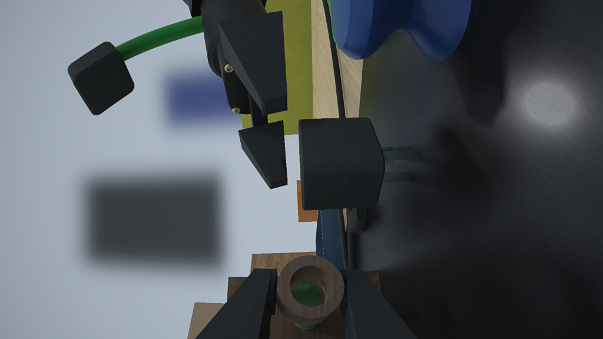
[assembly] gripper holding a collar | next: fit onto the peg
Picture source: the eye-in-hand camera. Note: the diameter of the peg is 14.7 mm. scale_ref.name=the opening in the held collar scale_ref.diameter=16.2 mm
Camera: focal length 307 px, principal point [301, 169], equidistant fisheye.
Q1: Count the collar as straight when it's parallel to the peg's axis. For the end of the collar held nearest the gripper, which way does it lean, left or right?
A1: right
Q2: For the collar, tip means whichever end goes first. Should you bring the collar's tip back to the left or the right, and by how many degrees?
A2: The right, 8°
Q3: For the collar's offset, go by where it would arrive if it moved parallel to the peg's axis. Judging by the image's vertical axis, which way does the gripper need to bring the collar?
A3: Up
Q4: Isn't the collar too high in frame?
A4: No
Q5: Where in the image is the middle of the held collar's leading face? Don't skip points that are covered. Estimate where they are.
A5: [305, 297]
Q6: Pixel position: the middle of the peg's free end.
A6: [305, 298]
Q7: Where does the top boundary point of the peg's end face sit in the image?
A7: [305, 283]
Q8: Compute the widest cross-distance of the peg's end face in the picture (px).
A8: 33 px
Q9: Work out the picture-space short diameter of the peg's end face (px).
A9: 31 px
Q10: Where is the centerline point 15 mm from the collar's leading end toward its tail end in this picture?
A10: [310, 286]
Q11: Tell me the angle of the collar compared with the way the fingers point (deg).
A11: 67°
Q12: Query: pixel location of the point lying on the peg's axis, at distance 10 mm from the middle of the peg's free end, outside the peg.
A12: [305, 293]
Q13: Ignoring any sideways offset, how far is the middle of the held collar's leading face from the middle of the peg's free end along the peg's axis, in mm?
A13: Hard to tell when looking along the axis: roughly 0 to 15 mm. A side view would settle it.
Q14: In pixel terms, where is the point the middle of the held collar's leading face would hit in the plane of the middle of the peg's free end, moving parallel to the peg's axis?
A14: [305, 301]
